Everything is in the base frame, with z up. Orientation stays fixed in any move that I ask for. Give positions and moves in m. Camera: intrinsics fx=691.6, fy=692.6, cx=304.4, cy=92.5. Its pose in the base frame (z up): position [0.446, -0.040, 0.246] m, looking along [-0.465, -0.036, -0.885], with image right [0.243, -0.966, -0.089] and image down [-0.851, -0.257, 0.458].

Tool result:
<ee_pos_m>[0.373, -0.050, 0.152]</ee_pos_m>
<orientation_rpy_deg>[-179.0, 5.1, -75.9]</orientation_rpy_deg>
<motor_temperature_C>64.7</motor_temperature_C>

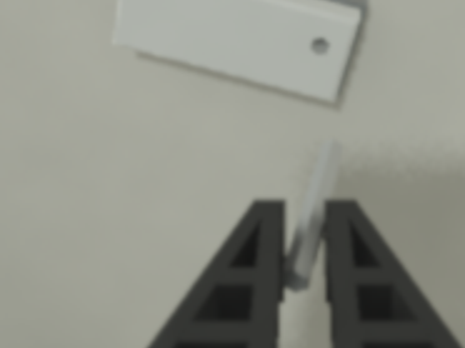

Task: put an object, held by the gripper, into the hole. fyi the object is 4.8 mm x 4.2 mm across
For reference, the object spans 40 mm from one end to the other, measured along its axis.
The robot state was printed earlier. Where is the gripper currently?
[0.373, -0.050, 0.152]
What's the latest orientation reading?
[-179.0, 5.1, -75.9]
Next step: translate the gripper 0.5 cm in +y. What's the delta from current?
[0.000, 0.005, 0.000]
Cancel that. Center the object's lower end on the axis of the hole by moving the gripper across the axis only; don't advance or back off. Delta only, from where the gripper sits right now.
[0.002, 0.006, 0.000]
